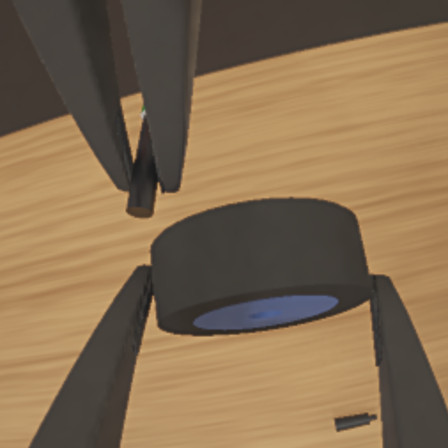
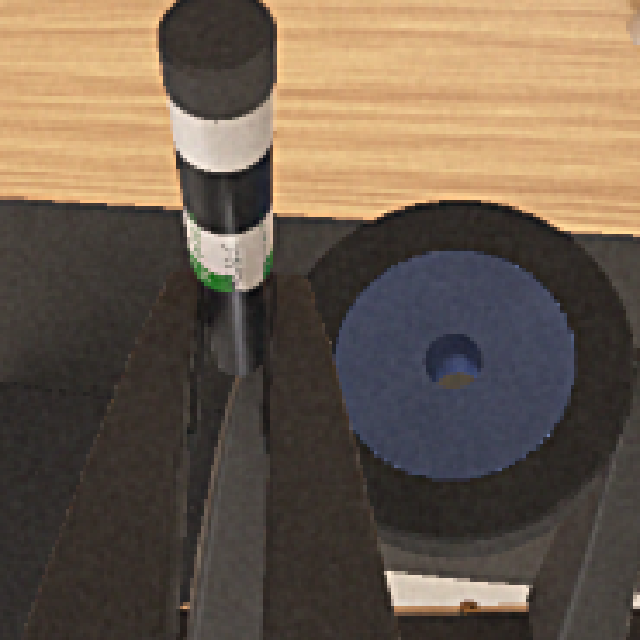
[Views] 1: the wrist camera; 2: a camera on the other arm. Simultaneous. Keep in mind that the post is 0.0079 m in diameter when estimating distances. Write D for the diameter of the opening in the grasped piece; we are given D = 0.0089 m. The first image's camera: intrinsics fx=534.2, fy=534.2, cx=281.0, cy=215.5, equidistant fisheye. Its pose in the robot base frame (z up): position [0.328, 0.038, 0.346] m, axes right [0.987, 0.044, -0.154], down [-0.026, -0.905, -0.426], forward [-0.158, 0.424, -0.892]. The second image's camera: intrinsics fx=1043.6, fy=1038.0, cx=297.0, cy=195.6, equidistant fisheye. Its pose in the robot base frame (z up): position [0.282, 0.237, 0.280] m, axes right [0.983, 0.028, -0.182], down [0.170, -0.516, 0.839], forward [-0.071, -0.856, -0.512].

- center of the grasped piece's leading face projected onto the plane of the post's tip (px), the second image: [459, 347]
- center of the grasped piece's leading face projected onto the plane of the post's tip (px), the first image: [255, 219]
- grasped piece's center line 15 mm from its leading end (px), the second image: [457, 388]
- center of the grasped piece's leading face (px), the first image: [254, 239]
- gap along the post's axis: 5.7 mm
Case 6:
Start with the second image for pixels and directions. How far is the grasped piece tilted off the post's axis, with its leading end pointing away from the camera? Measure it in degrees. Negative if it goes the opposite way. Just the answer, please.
-5
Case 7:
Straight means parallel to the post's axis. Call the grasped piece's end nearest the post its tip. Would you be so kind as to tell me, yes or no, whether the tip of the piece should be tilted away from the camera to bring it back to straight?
Yes
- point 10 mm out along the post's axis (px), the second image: [241, 374]
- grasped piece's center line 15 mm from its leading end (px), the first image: [262, 293]
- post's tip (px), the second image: [239, 350]
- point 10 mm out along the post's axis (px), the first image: [134, 246]
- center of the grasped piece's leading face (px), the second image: [453, 360]
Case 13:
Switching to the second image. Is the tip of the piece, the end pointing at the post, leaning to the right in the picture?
No
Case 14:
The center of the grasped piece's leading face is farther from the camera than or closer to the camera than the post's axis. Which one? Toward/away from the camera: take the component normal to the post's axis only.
farther
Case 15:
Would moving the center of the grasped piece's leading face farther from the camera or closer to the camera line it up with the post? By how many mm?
7.0 mm closer
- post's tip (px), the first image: [139, 212]
